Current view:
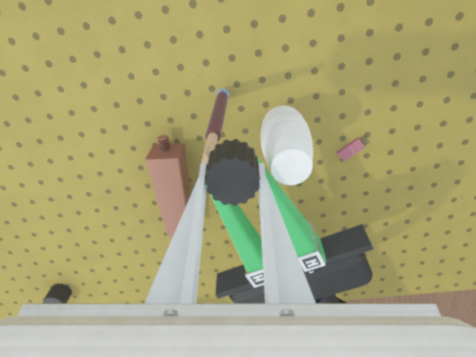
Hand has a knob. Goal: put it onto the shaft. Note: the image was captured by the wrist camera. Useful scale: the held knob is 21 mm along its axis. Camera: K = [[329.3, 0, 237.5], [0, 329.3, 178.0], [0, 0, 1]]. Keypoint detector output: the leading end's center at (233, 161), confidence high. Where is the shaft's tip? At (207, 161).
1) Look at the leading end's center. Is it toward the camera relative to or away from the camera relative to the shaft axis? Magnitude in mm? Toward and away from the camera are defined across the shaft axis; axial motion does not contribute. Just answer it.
toward, 6 mm
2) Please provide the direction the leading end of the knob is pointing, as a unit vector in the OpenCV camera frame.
[0.00, -0.49, 0.87]
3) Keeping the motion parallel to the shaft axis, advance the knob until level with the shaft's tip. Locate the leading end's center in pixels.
(233, 156)
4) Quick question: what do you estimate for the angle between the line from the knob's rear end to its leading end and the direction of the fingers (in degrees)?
16 deg
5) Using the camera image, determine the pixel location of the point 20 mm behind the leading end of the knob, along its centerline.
(232, 181)
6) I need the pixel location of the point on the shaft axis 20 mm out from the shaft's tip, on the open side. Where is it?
(202, 181)
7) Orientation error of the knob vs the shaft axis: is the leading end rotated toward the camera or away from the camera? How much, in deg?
away, 2 deg
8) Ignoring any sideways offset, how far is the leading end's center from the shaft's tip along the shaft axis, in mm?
6 mm
